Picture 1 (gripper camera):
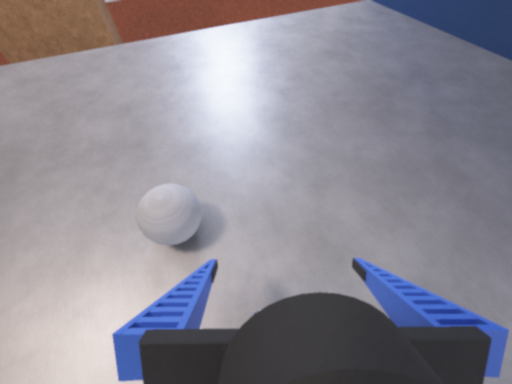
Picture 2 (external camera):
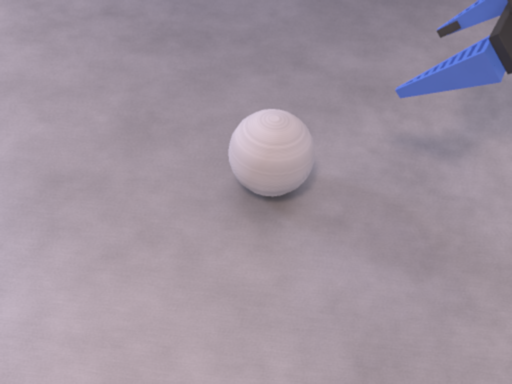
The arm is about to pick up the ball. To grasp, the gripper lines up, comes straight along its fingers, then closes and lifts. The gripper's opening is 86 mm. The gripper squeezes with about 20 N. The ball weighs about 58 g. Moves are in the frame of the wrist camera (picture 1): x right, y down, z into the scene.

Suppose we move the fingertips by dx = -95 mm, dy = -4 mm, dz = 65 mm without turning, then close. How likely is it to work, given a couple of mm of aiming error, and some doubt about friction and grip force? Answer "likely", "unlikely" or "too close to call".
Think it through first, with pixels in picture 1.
Open fingertips: (127, 237) and (219, 236)
Their height above the table: 18 mm
Way in: clear.
The fingers overlap it by 17 mm from their tips.
They meet a corner or a slope.
That's too steep for friction to hold.
Answer: unlikely

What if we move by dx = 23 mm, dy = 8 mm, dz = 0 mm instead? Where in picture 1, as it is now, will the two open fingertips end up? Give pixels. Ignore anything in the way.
(253, 276) and (387, 274)

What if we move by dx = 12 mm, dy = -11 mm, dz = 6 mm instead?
(236, 244) and (365, 243)
